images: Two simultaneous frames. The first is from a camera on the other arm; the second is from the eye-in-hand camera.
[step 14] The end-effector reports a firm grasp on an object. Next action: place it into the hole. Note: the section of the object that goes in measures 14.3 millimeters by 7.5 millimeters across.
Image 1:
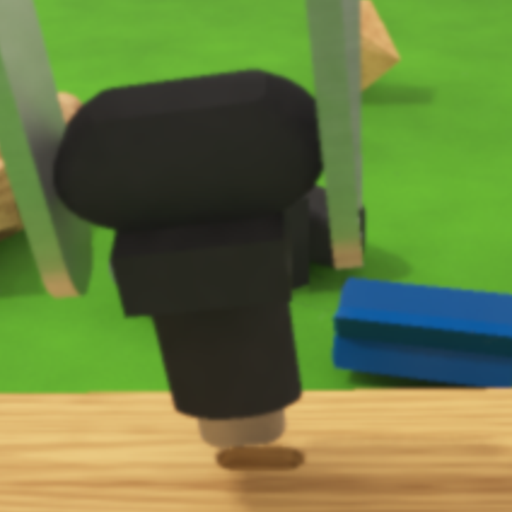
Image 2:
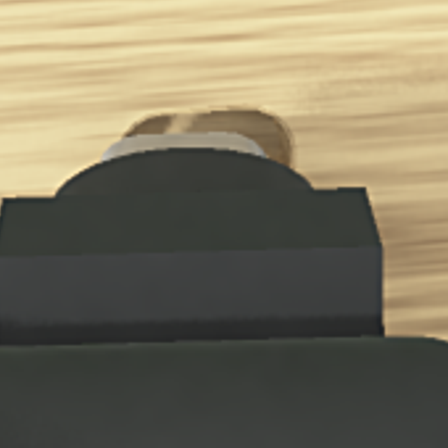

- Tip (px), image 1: [243, 431]
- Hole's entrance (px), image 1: [260, 456]
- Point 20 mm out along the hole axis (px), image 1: [258, 350]
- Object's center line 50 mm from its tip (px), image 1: [190, 159]
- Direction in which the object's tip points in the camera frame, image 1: [0.16, 0.74, 0.66]
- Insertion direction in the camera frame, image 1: [0.04, 0.85, 0.53]
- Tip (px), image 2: [183, 175]
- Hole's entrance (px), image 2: [206, 158]
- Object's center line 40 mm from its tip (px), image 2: [190, 402]
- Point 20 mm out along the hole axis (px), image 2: [240, 201]
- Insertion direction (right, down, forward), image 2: [-0.10, 0.05, 0.99]
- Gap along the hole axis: 5.2 mm
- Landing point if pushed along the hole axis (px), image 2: [176, 164]
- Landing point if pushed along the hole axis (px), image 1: [244, 457]

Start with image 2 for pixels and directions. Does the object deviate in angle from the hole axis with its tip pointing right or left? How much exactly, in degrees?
Right, 6°

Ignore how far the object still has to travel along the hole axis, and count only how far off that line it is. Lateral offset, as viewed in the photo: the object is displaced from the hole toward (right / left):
Left

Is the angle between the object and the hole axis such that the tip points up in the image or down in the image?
Up

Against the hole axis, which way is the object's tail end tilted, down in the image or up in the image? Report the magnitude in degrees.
Down, 10°
